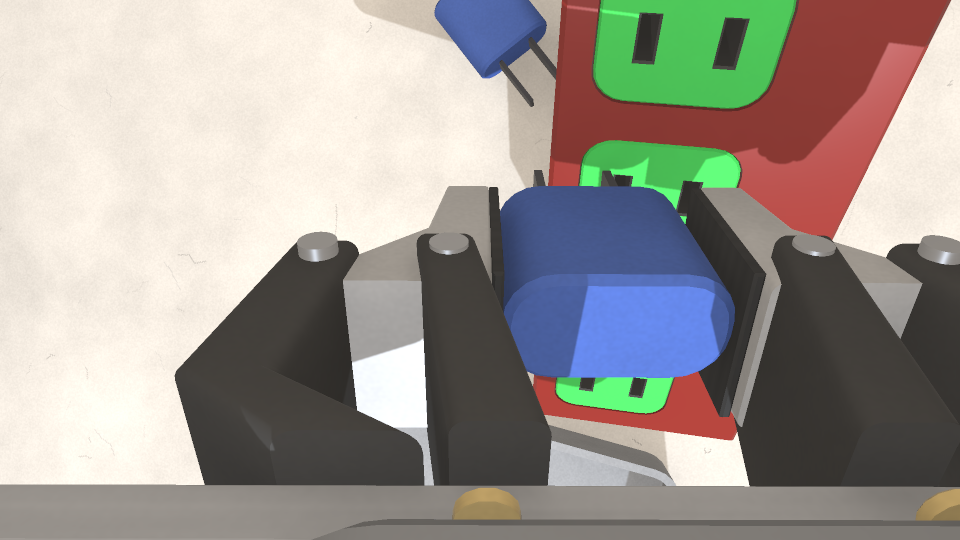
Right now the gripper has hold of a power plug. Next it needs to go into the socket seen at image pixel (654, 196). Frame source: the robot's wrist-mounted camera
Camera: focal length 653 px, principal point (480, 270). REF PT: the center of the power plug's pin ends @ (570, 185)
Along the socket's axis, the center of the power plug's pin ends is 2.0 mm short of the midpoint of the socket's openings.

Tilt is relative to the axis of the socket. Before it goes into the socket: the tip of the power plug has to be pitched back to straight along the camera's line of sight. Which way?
Toward the lens
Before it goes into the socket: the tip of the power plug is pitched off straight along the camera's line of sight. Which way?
Away from the lens
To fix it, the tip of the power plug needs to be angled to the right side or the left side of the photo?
It needs to be angled to the right side.
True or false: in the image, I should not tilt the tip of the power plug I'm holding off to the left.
True
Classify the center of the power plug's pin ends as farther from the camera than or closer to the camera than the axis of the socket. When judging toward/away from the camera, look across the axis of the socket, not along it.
closer
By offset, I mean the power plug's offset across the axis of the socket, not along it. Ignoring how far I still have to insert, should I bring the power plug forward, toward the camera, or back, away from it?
I should bring it back.
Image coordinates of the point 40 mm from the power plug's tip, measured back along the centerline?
(607, 298)
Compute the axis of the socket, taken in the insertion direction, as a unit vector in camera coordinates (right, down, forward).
[0.17, -0.70, 0.70]
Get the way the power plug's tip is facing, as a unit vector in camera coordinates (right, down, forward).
[0.00, -0.49, 0.87]
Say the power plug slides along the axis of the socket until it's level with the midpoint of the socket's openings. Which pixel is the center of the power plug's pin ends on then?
(571, 178)
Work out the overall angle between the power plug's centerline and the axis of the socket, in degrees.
18 degrees
